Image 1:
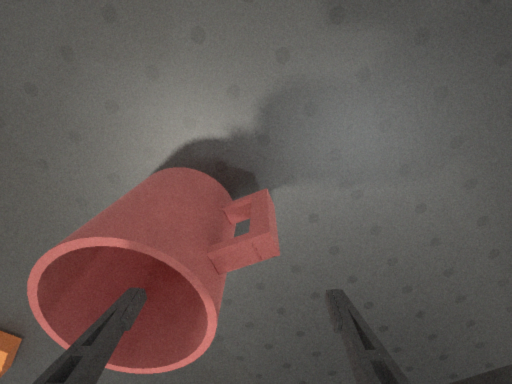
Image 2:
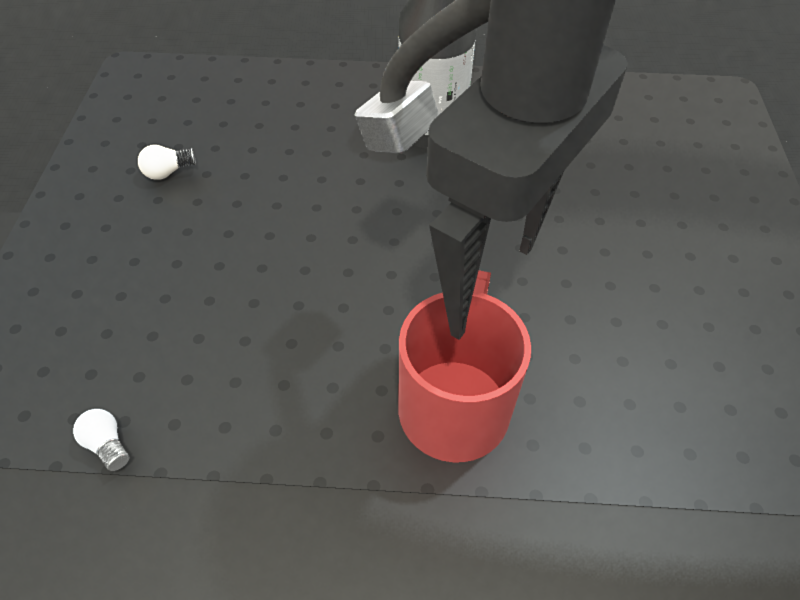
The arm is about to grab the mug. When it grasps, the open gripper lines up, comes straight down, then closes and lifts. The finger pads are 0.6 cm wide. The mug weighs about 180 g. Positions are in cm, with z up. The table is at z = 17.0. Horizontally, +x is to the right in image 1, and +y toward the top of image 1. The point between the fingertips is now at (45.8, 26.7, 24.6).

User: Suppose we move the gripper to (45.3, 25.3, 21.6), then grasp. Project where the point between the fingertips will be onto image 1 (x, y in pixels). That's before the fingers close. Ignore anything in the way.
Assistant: (233, 269)

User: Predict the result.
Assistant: It's held firmly, and lifts cleanly.
